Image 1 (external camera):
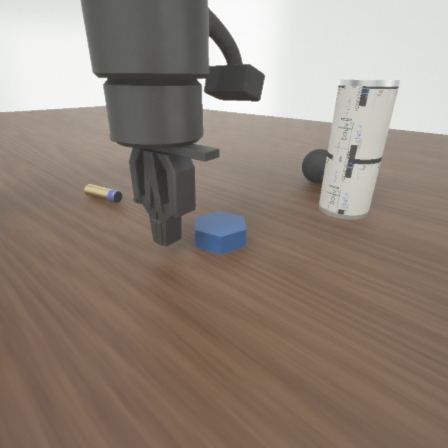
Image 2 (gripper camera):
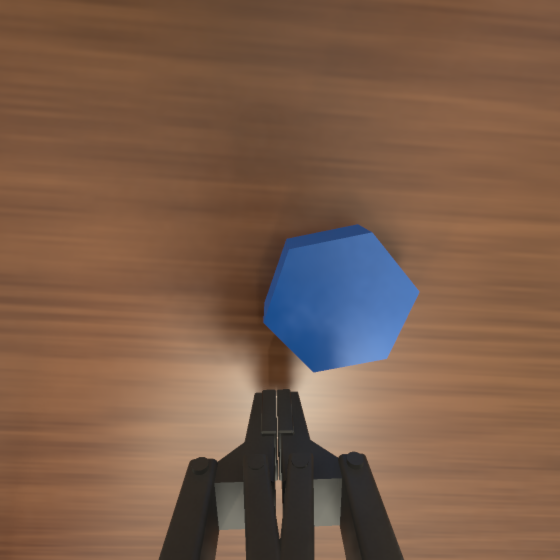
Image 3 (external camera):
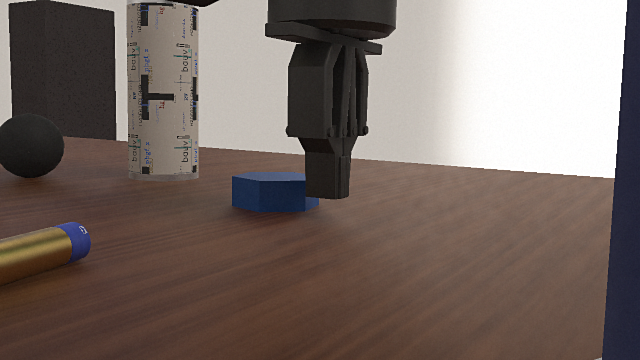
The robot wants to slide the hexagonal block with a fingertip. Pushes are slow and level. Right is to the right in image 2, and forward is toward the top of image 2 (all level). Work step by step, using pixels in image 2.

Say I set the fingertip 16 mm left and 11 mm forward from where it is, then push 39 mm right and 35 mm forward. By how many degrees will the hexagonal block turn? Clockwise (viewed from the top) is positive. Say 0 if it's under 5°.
Center of mass: (335, 297)
Path: (232, 386) to (343, 297)
The line of the push goes through the center of mass.
That leaves almost no lever to turn it.
Answer: 0
